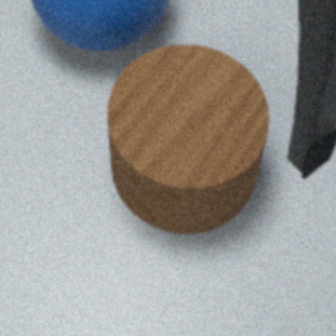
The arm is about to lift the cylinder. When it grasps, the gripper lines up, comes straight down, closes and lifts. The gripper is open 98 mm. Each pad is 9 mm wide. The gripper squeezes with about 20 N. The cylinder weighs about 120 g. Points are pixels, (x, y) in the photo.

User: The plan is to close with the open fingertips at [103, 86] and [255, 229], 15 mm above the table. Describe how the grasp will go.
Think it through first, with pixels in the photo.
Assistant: Way in: clear.
The fingers overlap it by 36 mm from their tips.
Width at the pads: 68 mm
Once gripped, the pads press on it about 5° from head-on.
Weight: about 120 g
Center of mass: [185, 139], 5 mm horizontally from the middle of where it's gripped
The pads can hold that.
Answer: It's held firmly, and lifts cleanly.
